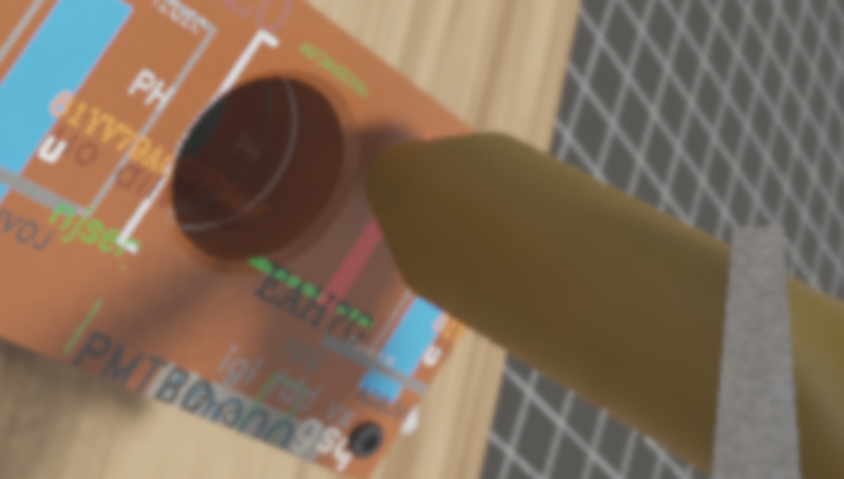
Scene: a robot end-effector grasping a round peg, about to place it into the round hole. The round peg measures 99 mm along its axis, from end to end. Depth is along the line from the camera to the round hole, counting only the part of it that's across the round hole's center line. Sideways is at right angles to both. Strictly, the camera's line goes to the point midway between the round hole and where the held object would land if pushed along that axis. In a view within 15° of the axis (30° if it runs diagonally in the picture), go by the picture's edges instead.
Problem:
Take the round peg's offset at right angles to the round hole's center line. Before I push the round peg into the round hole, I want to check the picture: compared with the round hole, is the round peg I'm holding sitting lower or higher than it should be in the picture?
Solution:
higher
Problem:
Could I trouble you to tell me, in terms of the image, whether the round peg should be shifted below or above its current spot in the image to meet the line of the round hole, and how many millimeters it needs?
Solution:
Below, 7 mm
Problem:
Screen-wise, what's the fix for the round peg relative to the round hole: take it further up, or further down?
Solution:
Take it further down on the screen.
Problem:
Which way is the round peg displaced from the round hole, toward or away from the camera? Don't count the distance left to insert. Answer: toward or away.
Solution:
away
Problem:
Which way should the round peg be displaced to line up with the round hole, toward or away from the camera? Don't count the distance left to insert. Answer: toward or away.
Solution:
toward
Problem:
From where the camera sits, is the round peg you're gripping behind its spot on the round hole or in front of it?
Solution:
Behind
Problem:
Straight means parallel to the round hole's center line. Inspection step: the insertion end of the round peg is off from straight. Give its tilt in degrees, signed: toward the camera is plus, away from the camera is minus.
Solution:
2°
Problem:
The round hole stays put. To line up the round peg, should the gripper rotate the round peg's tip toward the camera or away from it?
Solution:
Rotate the tip 2° away from the camera.
